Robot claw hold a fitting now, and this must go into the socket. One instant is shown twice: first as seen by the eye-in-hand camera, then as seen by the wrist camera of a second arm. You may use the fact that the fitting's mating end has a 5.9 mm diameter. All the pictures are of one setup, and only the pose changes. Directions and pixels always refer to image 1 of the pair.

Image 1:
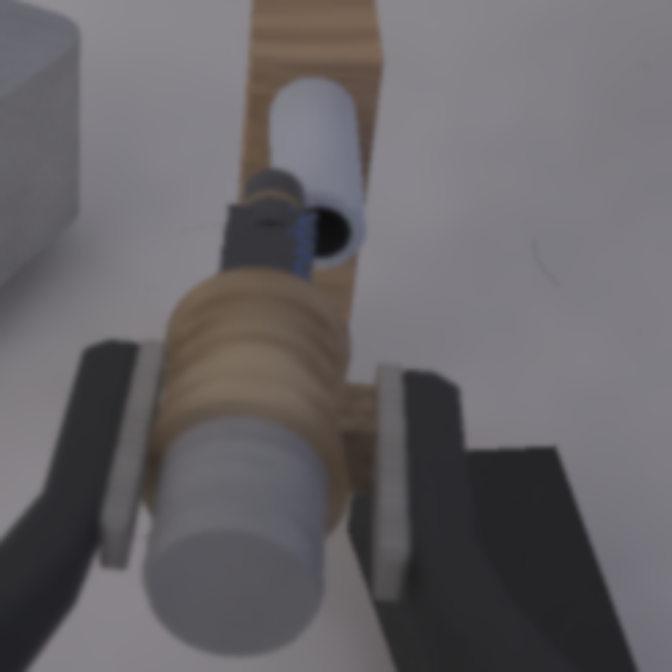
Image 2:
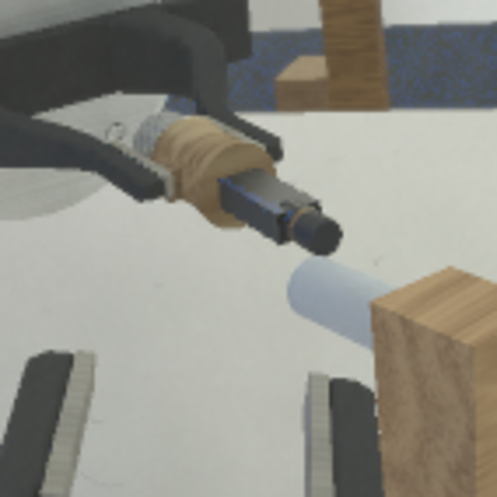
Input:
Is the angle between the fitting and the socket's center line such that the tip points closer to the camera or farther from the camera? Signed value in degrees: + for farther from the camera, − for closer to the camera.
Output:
5
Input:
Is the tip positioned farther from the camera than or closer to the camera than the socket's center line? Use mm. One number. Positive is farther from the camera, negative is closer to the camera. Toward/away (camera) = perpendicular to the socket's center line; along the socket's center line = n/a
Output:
-5.8
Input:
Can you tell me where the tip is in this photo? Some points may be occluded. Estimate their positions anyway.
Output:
(274,194)
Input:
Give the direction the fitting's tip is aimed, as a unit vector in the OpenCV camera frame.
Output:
[0.10, -0.47, 0.88]

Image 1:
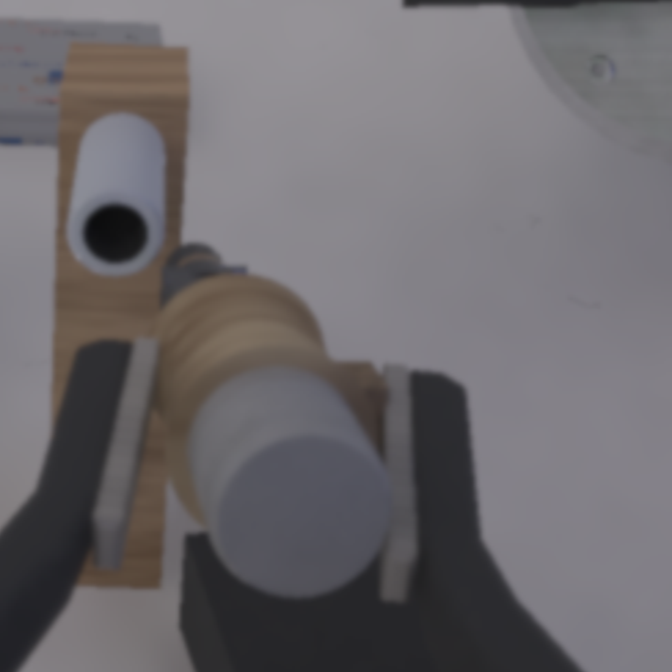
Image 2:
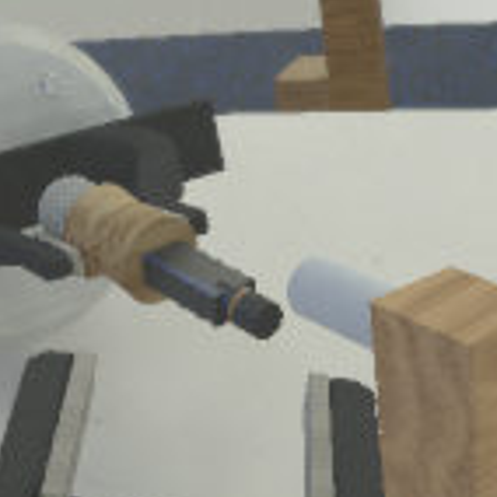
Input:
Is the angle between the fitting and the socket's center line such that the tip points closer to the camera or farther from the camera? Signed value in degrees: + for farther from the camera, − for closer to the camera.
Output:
8
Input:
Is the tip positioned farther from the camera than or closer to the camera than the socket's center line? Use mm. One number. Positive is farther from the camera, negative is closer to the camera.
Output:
3.5
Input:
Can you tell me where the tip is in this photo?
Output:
(193,271)
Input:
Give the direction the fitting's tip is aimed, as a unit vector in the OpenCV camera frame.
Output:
[-0.13, -0.22, 0.97]

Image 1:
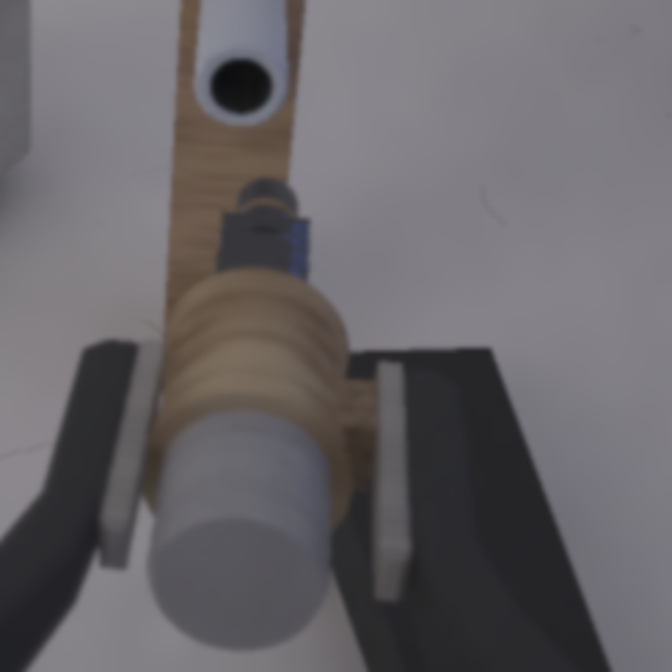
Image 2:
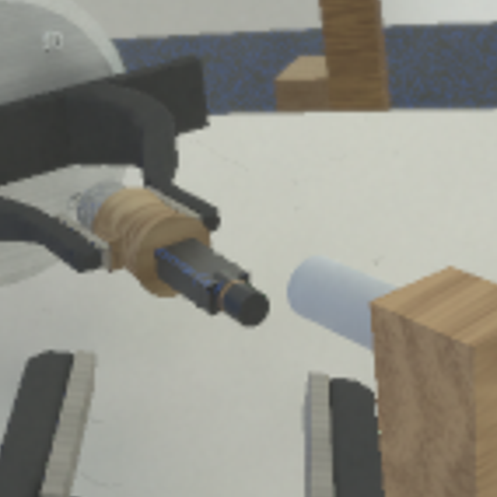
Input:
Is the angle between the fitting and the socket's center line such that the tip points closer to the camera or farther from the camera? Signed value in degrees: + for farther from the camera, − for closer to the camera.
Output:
4
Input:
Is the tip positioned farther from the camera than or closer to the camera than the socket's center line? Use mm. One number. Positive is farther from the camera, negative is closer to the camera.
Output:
6.7
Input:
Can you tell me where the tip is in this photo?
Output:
(267,204)
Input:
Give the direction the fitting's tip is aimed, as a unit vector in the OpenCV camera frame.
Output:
[0.09, -0.44, 0.90]

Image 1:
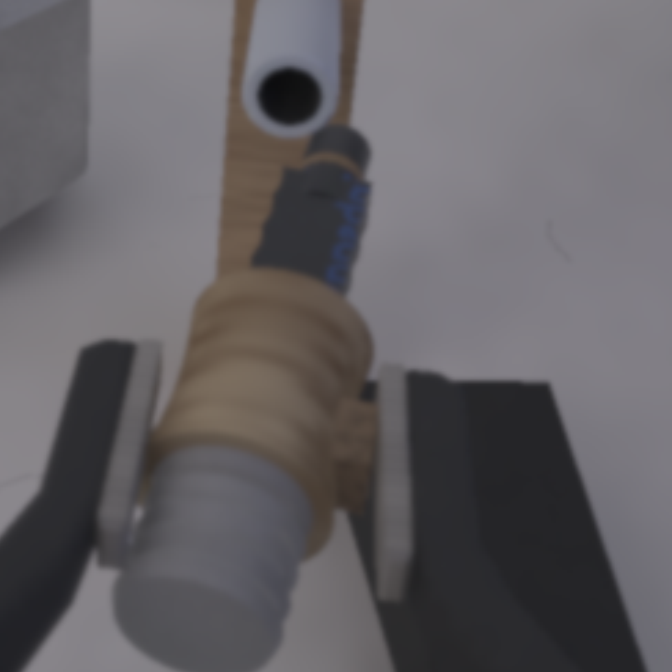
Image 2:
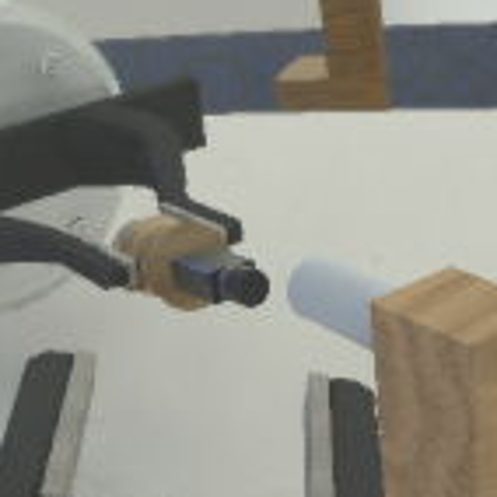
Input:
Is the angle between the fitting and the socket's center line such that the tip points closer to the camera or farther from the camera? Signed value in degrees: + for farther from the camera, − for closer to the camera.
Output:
-11
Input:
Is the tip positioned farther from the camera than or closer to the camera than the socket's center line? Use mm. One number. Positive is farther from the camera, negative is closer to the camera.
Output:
1.2
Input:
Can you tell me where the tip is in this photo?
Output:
(340,148)
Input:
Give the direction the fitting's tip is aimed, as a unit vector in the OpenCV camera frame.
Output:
[0.26, -0.61, 0.75]

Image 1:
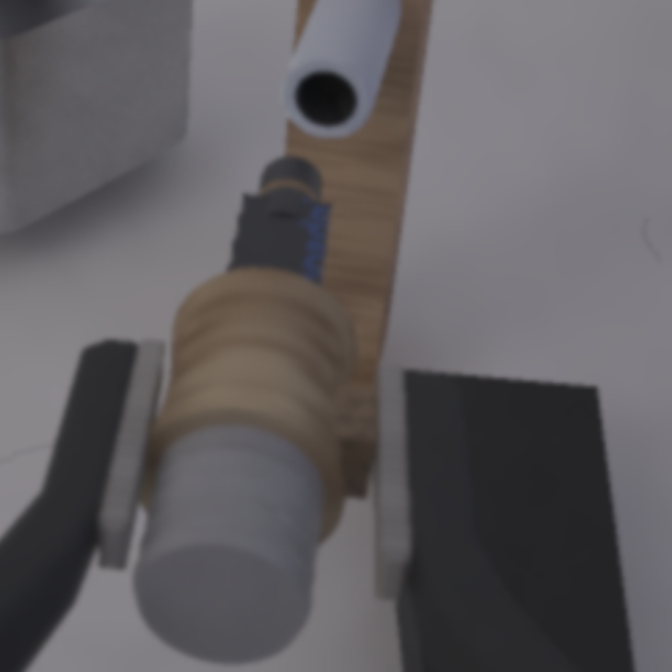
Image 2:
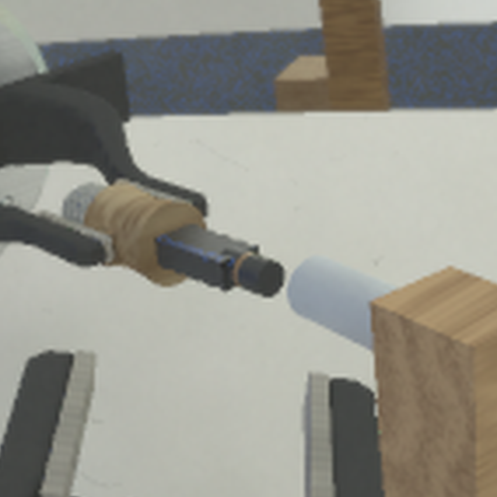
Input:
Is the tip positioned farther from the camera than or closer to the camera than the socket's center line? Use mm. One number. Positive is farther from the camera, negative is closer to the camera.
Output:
3.0
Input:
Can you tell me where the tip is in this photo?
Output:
(291,181)
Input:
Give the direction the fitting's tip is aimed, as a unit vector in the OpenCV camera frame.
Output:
[0.15, -0.51, 0.85]
